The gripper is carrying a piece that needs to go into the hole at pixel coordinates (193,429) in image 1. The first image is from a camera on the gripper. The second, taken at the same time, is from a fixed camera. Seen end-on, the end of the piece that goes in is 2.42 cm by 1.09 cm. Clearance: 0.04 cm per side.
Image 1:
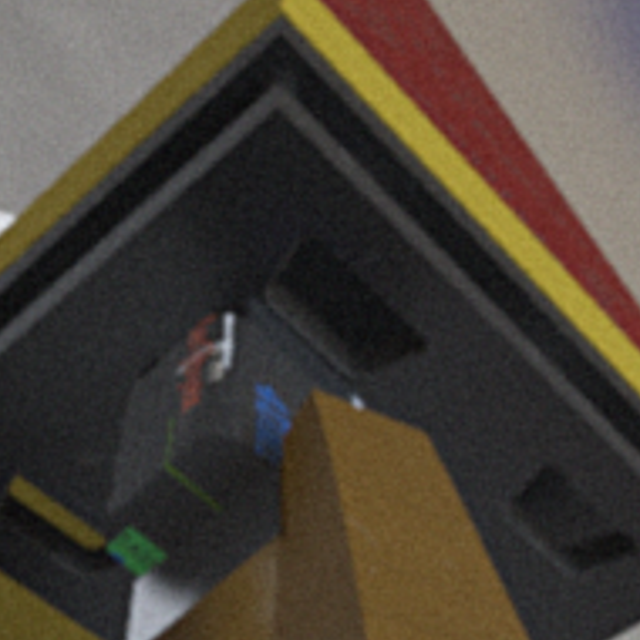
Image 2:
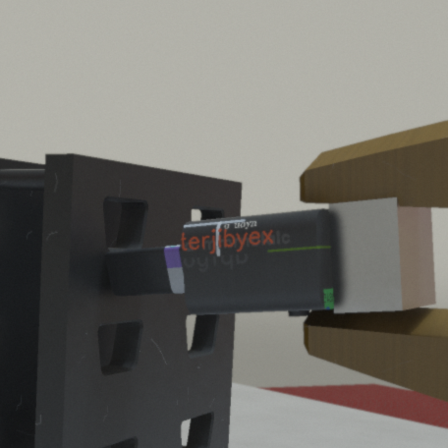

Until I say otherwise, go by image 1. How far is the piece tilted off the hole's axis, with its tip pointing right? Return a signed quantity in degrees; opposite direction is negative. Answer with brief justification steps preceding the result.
Tip at (282, 368)
10 mm back along its center line: (282, 400)
If it were straight, that would be at (280, 408)
The difference has a component of 1.0 px right
At about 7.12 px/mm, that's 1.0 / 7.12 = 0.1 mm
Its tail end leans asin(0.1 / 10) = 1° that way, so its tip points left
Answer: -1

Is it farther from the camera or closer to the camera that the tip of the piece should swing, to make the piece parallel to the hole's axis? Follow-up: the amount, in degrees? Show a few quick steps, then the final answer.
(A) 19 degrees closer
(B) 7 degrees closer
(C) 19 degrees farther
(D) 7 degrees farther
Tip at (282, 368)
10 mm back along its center line: (282, 400)
If it were straight, that would be at (280, 408)
The difference has a component of 7.5 px closer to the camera
At about 5.75 px/mm, that's 7.5 / 5.75 = 1.3 mm
Its tail end leans asin(1.3 / 10) = 7° that way, so its tip points farther from the camera
Answer: B

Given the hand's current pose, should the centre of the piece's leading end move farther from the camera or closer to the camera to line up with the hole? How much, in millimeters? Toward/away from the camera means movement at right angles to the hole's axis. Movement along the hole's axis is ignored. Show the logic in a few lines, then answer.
Image 1: tip at (282, 368), hole at (193, 429)
Image 2: tip at (129, 273), hole at (120, 347)
Let g be the gap along the axis, d the offset away from image 1's camera, and s the offset to the right in image 1
s ≈ 12.5 mm
In image 1 it looks -10.4 mm out along the axis: 0.61 g + 0.79 d - 0.04 s = -10.4
In image 2 it looks 0.6 mm out along the axis: 0.91 g + 0.31 d + 0.28 s = 0.6
Solving: g = 1.5 mm, d = -13.7 mm
Answer: 13.7 mm farther
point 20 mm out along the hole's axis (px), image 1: (184, 514)
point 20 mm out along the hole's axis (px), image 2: (197, 353)
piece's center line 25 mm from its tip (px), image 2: (224, 266)
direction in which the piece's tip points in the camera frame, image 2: [-0.80, 0.03, 0.60]
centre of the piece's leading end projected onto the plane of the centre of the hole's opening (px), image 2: (124, 272)
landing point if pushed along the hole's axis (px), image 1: (282, 362)

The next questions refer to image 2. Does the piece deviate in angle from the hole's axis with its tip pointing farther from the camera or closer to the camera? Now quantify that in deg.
5 degrees farther
